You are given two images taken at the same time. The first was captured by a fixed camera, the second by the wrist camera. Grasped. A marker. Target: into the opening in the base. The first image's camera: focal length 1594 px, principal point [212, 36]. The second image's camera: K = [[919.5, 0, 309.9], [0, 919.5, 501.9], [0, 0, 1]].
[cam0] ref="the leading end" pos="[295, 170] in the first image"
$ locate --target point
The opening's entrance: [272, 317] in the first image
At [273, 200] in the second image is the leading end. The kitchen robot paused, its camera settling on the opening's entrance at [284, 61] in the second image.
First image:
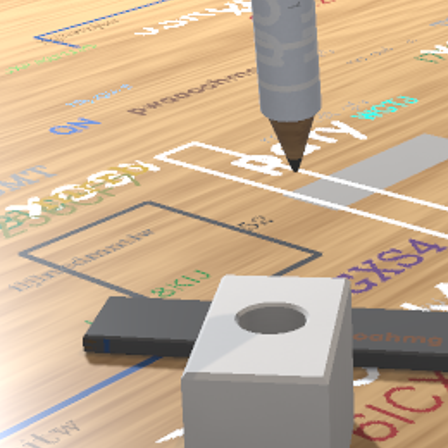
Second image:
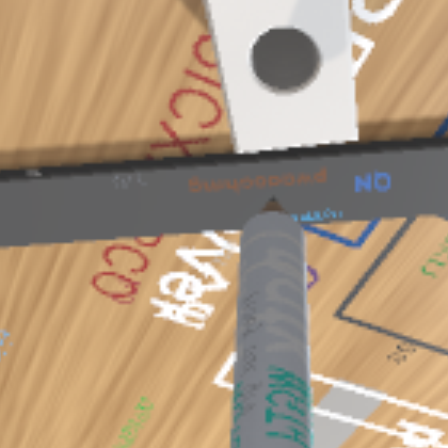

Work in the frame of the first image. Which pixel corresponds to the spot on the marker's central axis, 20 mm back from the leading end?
[289, 83]

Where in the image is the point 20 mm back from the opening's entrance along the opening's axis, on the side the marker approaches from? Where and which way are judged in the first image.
[268, 224]

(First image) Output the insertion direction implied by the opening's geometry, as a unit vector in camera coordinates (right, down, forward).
[0.05, 0.97, 0.26]

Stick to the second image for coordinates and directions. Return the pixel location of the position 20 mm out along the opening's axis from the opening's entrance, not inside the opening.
[286, 124]

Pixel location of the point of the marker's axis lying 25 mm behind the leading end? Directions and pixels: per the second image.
[272, 272]

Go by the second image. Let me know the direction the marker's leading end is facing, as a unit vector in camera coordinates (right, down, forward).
[-0.02, -0.74, 0.67]

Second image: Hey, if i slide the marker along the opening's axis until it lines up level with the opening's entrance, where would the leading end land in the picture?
[271, 111]

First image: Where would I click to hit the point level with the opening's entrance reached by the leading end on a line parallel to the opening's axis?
[299, 295]

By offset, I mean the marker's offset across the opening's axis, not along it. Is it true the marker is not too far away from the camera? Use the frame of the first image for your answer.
No

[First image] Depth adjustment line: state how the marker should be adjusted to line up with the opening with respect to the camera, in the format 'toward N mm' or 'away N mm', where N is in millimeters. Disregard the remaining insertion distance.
toward 10.6 mm

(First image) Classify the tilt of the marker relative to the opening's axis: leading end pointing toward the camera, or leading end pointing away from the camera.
away

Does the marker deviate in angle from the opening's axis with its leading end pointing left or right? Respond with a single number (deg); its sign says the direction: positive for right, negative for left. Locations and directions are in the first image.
+2

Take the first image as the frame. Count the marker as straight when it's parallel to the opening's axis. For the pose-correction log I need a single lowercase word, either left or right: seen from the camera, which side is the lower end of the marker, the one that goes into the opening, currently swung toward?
right

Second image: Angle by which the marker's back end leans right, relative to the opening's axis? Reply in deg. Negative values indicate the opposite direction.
-1

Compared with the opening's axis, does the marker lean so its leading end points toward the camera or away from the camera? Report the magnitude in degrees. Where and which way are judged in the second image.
11° away

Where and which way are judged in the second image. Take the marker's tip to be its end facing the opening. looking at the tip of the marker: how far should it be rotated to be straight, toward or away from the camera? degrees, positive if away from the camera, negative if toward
-11°
